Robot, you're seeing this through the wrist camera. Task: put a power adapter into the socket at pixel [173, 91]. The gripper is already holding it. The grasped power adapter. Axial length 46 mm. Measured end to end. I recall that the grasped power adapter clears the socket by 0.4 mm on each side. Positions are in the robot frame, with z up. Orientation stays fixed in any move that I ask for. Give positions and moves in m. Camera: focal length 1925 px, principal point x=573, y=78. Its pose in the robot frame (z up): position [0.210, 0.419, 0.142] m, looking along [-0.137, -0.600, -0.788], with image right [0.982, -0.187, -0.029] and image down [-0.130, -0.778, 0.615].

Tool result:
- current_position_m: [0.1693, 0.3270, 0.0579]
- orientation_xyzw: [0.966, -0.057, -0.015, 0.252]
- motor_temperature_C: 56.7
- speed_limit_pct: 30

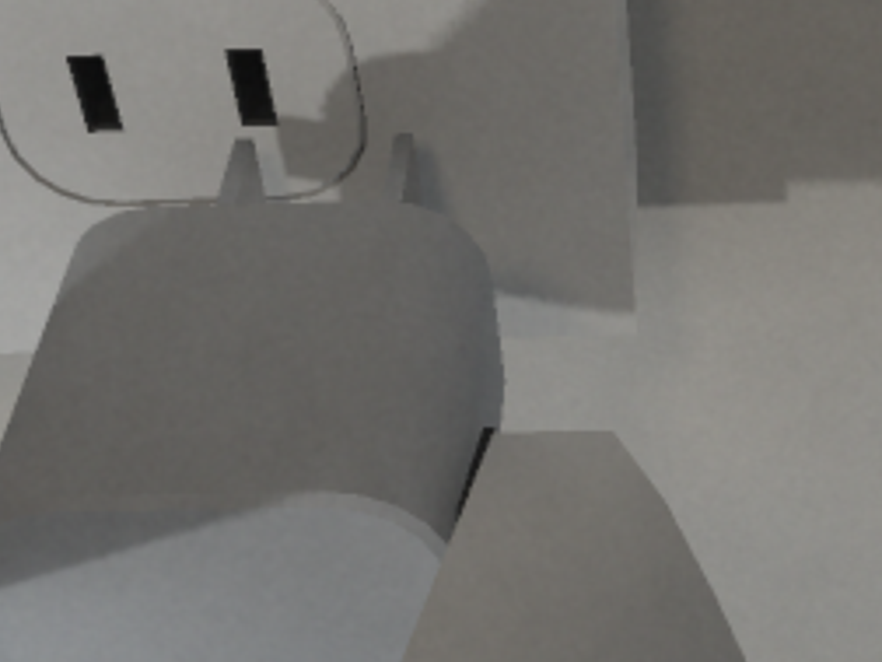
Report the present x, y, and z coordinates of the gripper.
[0.1693, 0.3270, 0.0579]

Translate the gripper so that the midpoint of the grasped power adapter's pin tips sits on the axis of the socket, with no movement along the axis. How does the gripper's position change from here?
[-0.0116, 0.0068, 0.0000]

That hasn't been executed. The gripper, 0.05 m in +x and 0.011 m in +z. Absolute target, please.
[0.2193, 0.3270, 0.0689]

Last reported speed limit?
30%
